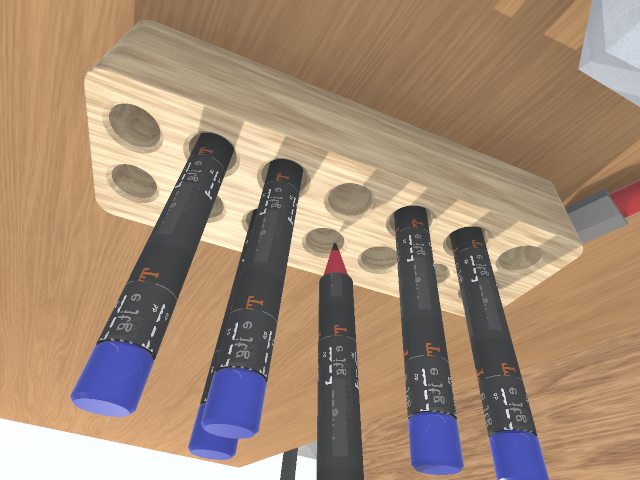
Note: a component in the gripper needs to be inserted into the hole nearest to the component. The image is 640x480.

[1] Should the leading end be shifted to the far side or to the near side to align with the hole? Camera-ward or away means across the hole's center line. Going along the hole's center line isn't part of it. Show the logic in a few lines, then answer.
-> Leading end at [335, 244], hole at [324, 243]
Gap along the axis ≈ 4.3 mm
Pushed straight in, it lands at [335, 236]
Its miss has a component of 7.6 px to the near side
Scale that way ≈ 1.41 px/mm
Offset = 7.6 / 1.41 = 5.4 mm
So: far side
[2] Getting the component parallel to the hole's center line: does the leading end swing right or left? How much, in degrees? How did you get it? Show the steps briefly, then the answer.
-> Leading end at [335, 244]
50 mm back along its center line: [337, 346]
If it were straight, that would be at [327, 346]
The difference has a component of 9.4 px right
At about 2.71 px/mm, that's 9.4 / 2.71 = 3.5 mm
Its back end leans asin(3.5 / 50) = 4° that way, so its leading end points left
So: 4 deg right
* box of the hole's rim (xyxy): [305, 230, 344, 256]
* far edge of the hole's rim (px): [323, 255]
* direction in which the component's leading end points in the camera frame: [0.01, -0.75, 0.66]
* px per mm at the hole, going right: 2.1
